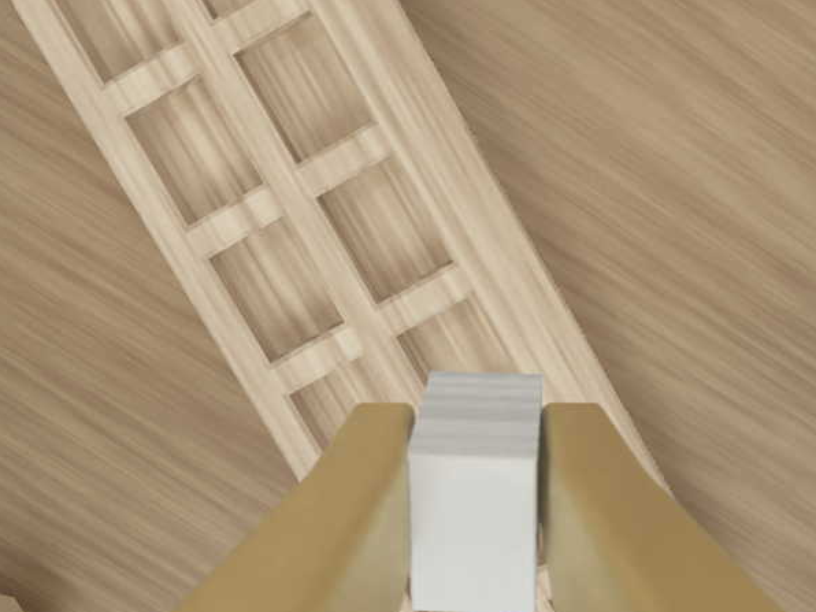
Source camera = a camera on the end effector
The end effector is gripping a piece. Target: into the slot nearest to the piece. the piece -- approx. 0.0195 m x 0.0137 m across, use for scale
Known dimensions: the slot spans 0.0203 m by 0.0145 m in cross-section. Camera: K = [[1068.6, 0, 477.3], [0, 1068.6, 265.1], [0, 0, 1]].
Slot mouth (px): [463, 369]
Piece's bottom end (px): [487, 442]
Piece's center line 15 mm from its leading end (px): [477, 506]
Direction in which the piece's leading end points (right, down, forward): [0.08, -0.32, 0.94]
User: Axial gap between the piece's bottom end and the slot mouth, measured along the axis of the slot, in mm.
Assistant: Unclear from nearly end-on: probably 30 to 49 mm. A side view would help.
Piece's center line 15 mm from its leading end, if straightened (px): [486, 481]
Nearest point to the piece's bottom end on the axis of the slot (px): [453, 448]
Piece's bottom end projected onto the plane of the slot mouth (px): [488, 364]
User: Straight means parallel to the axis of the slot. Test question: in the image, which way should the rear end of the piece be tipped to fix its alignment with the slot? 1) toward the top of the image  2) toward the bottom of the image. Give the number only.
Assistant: 1
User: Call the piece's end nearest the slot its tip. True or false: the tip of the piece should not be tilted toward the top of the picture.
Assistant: True
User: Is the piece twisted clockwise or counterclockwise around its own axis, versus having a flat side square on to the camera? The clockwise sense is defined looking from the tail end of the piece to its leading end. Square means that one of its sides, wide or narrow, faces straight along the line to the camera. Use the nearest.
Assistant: Counterclockwise
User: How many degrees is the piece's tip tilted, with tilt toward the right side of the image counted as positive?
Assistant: 4°
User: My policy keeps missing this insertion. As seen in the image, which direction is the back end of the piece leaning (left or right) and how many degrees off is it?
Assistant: Left, 4 degrees
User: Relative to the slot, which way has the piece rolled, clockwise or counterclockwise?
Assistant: Clockwise
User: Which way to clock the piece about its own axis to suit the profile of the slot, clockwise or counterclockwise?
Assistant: Counterclockwise
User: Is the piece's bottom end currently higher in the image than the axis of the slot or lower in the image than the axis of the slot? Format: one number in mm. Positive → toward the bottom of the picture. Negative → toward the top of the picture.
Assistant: -0.8
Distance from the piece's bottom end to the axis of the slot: 4.4 mm
